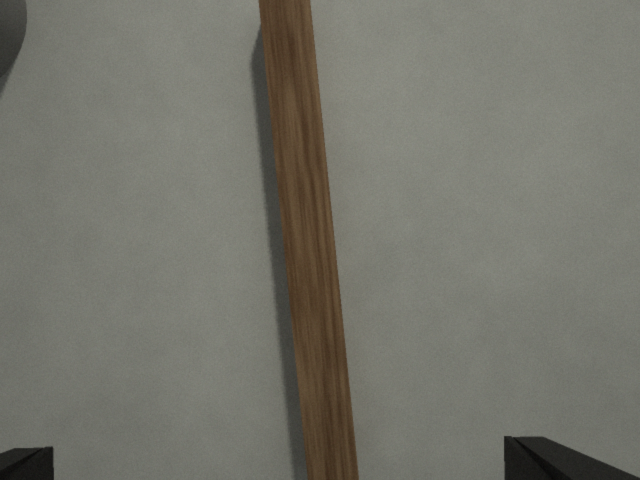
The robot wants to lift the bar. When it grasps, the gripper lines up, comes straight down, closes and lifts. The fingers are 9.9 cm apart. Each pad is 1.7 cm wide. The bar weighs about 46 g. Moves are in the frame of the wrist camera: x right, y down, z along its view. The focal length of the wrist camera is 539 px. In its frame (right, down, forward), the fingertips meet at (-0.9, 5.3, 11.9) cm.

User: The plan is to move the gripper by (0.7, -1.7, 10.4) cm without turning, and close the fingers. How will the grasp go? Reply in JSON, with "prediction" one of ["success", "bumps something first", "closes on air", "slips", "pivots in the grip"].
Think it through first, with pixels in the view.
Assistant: Open fingertips: (195, 330) and (435, 325)
Their height above the table: 2.1 cm
Way in: clear.
Between the pads: nothing. They close 0.4 cm short of it.
Answer: {"prediction": "closes on air"}
